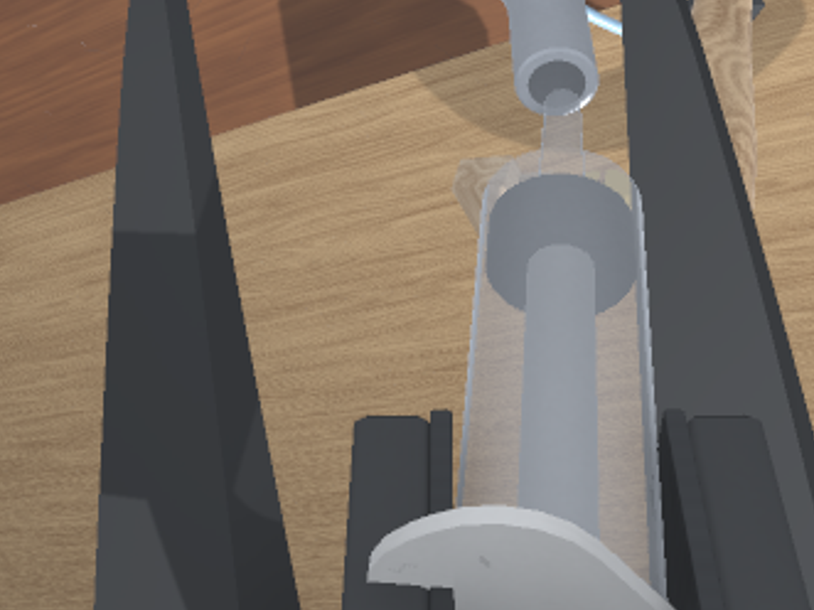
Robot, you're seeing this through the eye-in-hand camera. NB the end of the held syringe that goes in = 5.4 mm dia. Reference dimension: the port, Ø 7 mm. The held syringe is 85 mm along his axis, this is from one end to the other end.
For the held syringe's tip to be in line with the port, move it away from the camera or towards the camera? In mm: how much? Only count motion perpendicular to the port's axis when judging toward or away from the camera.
towards, 3 mm
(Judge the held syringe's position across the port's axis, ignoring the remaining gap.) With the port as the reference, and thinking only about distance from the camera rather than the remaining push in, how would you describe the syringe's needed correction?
Closer to the camera
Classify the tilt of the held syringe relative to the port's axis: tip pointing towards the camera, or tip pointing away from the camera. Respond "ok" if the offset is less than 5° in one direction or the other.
ok
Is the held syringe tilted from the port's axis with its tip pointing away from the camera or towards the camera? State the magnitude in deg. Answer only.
towards, 1°
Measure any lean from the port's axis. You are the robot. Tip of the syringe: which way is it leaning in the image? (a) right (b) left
a
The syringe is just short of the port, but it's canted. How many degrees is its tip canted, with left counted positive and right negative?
-5°
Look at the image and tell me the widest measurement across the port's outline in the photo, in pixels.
58 px
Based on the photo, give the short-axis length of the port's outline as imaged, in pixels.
47 px
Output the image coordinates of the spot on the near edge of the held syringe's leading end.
(560, 89)
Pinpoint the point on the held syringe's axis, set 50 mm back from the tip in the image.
(558, 441)
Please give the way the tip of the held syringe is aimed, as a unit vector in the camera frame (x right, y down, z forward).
[0.09, -0.62, 0.78]
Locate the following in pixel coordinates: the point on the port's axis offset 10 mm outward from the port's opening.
(563, 134)
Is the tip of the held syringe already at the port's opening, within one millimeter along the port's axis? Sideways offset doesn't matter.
yes
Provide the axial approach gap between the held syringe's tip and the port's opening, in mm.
0 mm
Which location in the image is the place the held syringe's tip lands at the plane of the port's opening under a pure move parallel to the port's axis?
(562, 101)
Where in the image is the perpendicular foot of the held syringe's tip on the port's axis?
(557, 86)
